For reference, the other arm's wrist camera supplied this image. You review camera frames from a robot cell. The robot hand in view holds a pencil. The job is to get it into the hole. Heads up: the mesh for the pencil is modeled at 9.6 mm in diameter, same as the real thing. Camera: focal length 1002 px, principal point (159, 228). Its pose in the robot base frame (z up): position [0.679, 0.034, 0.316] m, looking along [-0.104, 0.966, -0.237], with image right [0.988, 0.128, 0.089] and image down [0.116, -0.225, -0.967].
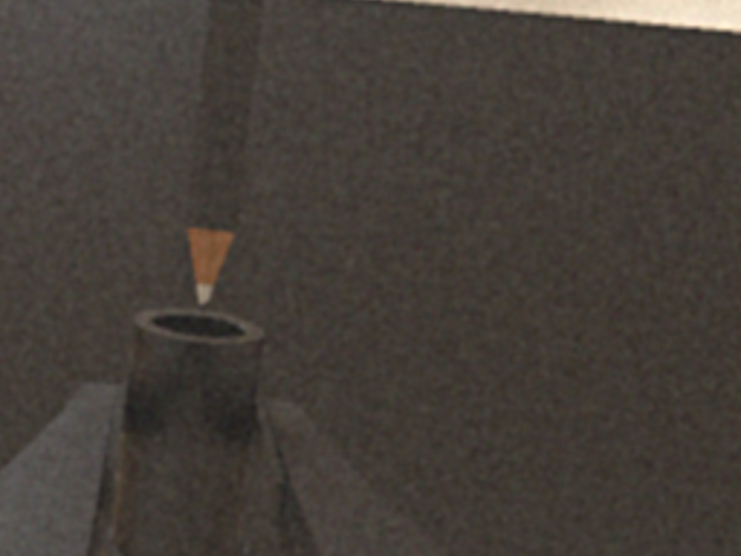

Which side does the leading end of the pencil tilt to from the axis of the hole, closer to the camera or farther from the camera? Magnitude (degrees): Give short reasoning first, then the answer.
If it were straight, the pencil would be seen about 78° from end-on
It's seen about 86° from end-on
Its rear end leans 86 - 78 = 8° farther from the camera, so its leading end points closer to the camera
So: 8° closer
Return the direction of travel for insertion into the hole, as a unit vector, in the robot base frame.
[0.00, -0.10, -1.00]
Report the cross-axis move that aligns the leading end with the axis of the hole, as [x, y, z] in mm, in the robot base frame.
[0.2, -7.8, 0.8]
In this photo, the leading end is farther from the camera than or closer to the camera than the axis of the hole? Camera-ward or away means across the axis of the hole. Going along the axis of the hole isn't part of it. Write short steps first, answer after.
Leading end at (202, 303), hole at (199, 325)
Gap along the axis ≈ 2.2 mm
Pushed straight in, it lands at (201, 315)
Its miss has a component of 10.2 px farther from the camera
Scale that way ≈ 1.29 px/mm
Offset = 10.2 / 1.29 = 7.9 mm
So: Farther
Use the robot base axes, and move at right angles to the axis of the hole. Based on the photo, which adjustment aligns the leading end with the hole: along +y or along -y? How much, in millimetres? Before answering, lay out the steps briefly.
Move right ≈ -0.2 mm, along [1.00, 0.05, -0.01]
Move farther from the camera ≈ -7.8 mm, along [-0.05, 0.99, -0.10]
y: -0.2 × 0.05 + -7.8 × 0.99 = -7.7 mm
So: 7.7 mm -y
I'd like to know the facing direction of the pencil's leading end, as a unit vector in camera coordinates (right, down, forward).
[-0.11, 0.99, 0.00]
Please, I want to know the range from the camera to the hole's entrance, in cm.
17.4 cm
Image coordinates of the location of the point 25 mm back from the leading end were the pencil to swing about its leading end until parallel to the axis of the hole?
(218, 165)
